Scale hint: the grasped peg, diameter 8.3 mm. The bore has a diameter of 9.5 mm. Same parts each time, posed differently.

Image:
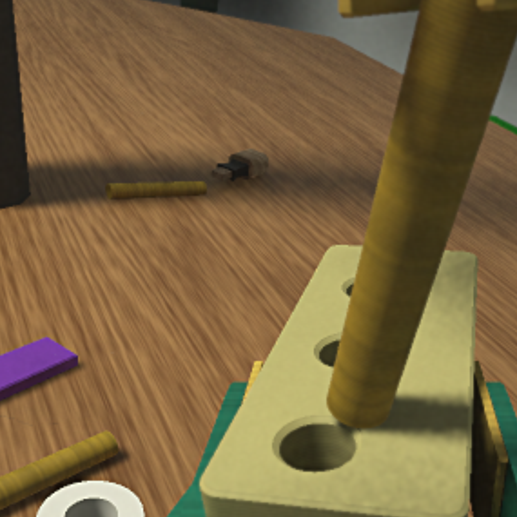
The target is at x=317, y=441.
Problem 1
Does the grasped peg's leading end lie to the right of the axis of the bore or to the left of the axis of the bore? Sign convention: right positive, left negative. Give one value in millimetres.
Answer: 5.3

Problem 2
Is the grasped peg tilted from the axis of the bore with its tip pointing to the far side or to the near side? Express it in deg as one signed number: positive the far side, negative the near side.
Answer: 10

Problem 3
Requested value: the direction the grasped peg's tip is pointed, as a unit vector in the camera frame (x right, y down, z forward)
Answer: [-0.21, 0.72, 0.67]

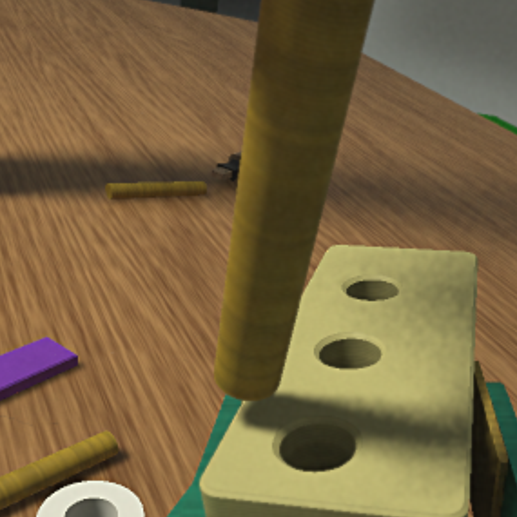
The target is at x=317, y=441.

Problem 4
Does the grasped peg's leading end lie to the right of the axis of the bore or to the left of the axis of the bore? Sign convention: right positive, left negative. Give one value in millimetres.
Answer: -7.7

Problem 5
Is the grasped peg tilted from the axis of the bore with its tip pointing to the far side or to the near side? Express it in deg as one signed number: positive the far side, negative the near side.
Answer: 17

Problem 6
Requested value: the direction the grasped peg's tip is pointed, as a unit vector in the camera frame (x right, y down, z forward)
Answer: [-0.26, 0.65, 0.72]

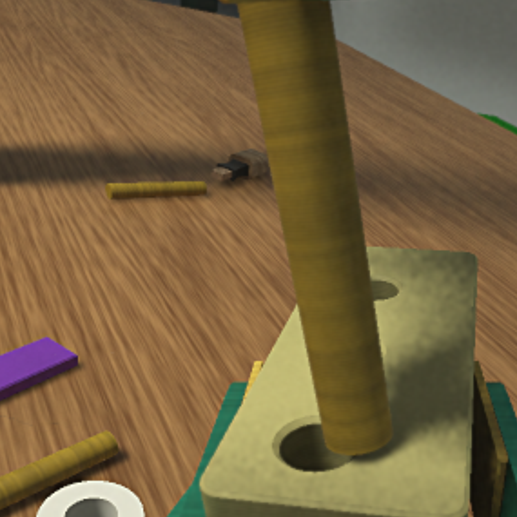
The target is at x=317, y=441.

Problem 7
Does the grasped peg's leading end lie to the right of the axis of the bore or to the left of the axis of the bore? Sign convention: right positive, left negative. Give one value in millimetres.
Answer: 5.1

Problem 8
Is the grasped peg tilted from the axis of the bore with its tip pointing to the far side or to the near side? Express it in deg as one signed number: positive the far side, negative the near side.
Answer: -8

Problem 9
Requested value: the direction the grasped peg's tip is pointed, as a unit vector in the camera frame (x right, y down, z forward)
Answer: [0.14, 0.89, 0.43]

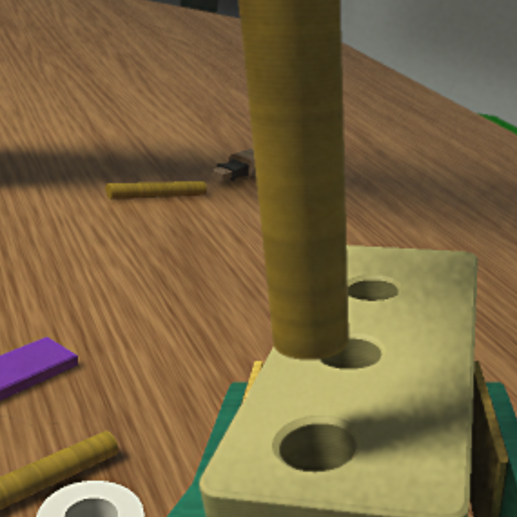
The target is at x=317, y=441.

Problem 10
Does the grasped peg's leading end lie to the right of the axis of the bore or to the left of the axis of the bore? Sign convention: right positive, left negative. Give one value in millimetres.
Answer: 0.0

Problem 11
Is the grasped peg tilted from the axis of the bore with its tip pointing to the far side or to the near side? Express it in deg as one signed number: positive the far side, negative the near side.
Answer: 0

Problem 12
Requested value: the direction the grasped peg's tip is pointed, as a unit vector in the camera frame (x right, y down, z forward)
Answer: [0.01, 0.83, 0.55]
